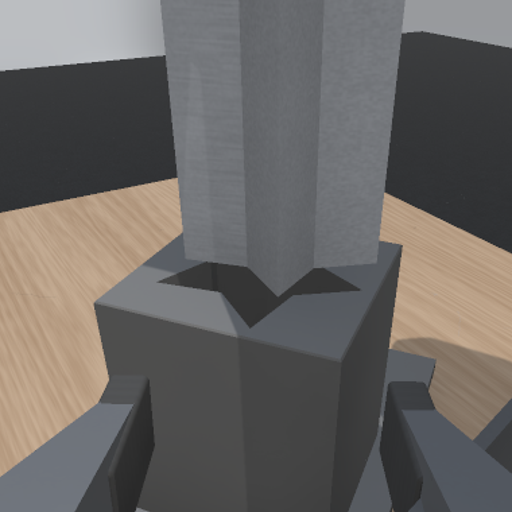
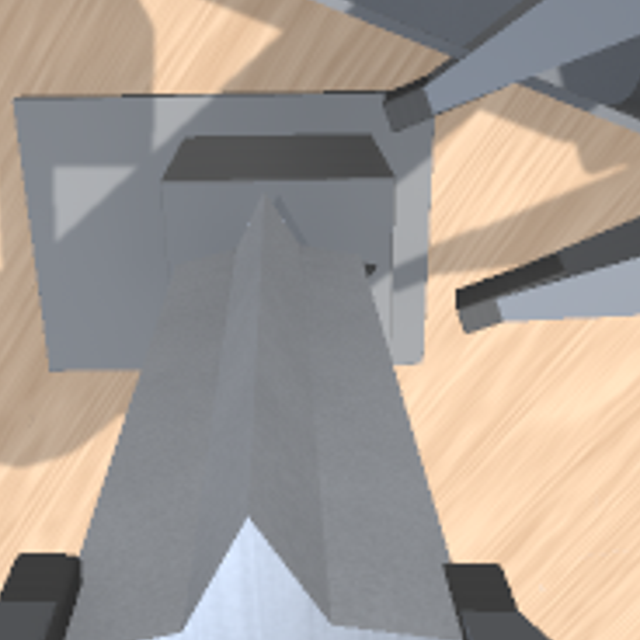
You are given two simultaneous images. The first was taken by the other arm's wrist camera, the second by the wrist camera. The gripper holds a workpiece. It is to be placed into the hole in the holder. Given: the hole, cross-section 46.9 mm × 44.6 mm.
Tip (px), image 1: (282, 247)
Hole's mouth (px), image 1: (261, 270)
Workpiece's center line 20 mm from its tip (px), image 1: (282, 161)
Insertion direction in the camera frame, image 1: [-0.01, 0.82, 0.57]
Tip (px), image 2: (270, 289)
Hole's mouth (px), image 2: (280, 299)
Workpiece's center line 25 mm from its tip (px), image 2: (269, 323)
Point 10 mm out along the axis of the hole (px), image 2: (280, 311)
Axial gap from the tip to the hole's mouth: 5.7 mm
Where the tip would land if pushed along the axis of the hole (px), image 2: (270, 282)
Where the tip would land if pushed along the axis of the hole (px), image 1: (281, 269)
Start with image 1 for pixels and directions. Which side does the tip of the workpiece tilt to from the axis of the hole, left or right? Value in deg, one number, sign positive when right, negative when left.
0
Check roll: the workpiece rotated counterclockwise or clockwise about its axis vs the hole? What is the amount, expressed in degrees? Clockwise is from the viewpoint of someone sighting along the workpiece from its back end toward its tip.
2° counterclockwise
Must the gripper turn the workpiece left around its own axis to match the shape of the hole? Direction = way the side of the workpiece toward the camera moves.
Yes
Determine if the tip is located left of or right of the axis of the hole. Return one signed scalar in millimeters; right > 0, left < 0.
4.8
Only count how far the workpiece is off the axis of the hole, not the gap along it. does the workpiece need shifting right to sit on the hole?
no
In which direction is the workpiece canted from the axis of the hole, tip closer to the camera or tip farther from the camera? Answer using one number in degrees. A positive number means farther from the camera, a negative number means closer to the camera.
0
